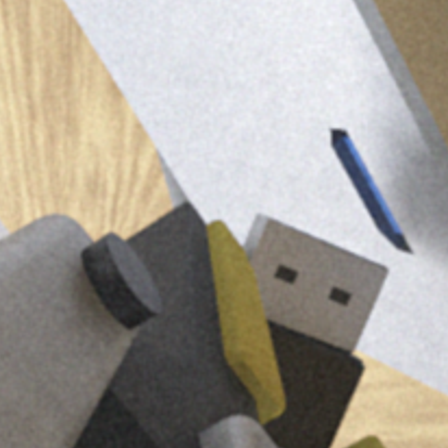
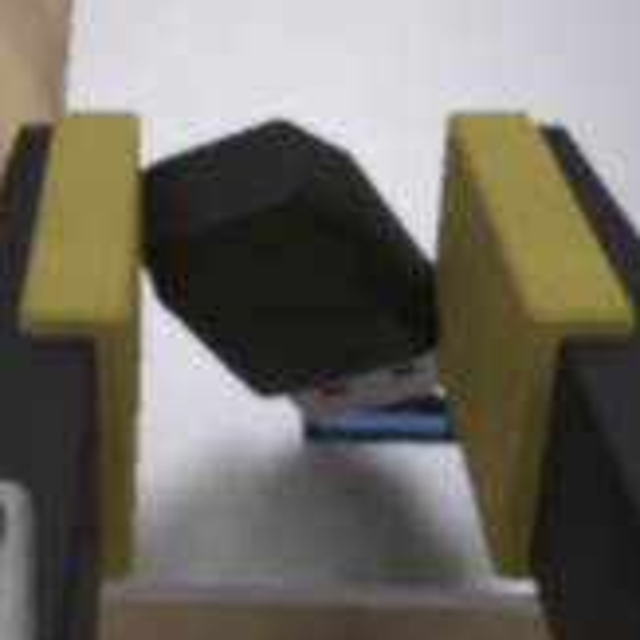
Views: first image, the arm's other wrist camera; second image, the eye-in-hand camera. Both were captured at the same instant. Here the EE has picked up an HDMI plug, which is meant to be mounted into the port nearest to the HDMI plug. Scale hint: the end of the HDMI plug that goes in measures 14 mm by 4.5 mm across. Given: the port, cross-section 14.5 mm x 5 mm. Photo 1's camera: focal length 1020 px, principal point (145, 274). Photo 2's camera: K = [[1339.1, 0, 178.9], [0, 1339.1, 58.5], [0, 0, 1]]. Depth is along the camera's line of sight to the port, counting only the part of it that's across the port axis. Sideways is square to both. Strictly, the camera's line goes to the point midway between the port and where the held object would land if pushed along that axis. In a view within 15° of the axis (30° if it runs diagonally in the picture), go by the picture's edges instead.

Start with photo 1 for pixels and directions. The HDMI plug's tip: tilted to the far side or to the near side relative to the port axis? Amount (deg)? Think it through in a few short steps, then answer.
If it were straight, the HDMI plug would be seen about 72° from end-on
It's seen about 89° from end-on
Its back end leans 89 - 72 = 17° to the far side, so its tip points to the near side
=> Near side, 17 degrees
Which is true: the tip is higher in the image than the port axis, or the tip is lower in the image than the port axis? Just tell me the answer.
Lower
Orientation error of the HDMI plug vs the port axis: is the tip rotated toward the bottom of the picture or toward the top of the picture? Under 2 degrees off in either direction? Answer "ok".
Up
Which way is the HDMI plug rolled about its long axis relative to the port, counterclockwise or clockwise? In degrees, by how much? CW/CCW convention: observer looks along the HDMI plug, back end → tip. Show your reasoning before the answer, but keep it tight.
Across its tip, its midline runs from (258, 212) to (378, 263)
Matched to the port, that would run from (258, 212) to (378, 263)
So it's rolled about 0°
=> 0 degrees
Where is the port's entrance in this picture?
(367, 191)
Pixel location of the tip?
(320, 238)
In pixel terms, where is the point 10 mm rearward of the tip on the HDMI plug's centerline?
(278, 335)
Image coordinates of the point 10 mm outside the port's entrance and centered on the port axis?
(286, 252)
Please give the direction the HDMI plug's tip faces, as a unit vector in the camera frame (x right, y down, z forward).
[0.38, -0.92, -0.07]
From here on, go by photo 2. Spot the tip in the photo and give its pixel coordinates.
(387, 380)
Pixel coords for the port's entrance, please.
(384, 416)
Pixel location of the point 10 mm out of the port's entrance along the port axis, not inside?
(406, 357)
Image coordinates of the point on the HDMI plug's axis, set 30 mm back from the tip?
(214, 182)
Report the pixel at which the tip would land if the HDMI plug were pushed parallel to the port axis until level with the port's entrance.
(374, 418)
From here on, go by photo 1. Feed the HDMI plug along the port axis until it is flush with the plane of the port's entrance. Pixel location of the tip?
(372, 198)
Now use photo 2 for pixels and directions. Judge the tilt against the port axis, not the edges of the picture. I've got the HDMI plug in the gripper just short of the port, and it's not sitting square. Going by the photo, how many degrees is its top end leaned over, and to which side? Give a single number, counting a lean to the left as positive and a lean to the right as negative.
31°
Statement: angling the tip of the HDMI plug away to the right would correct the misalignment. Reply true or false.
false
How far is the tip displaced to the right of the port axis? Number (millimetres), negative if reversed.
-0.8
